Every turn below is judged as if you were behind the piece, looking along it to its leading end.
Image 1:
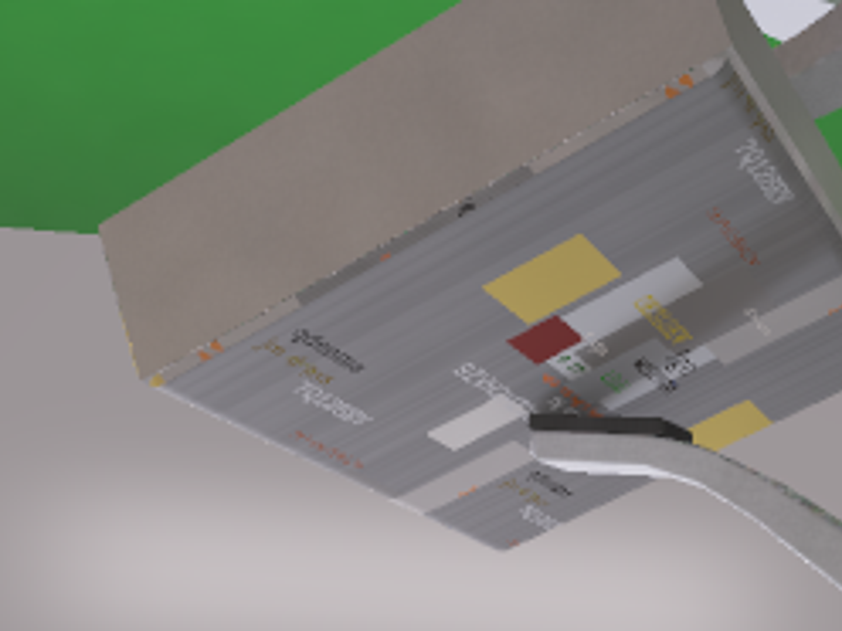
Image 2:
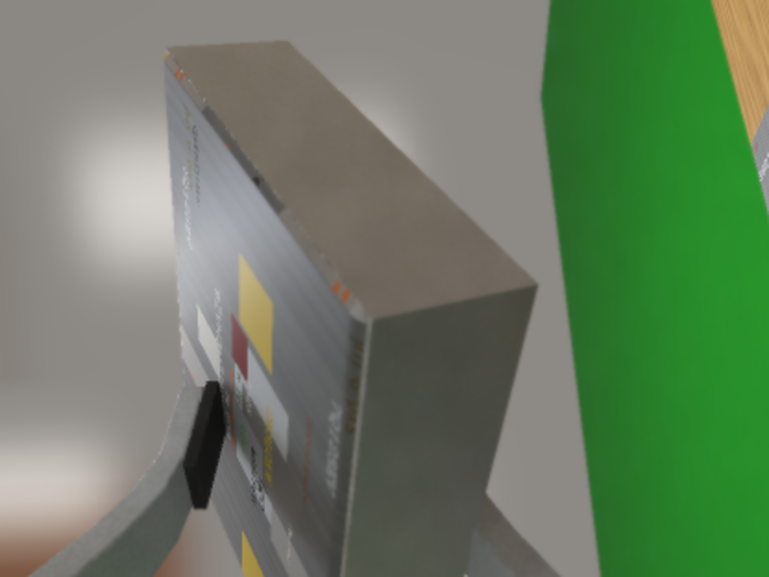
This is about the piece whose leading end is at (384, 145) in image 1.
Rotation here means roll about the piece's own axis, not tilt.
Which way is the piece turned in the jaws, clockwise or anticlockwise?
clockwise
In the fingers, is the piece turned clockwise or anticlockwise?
clockwise
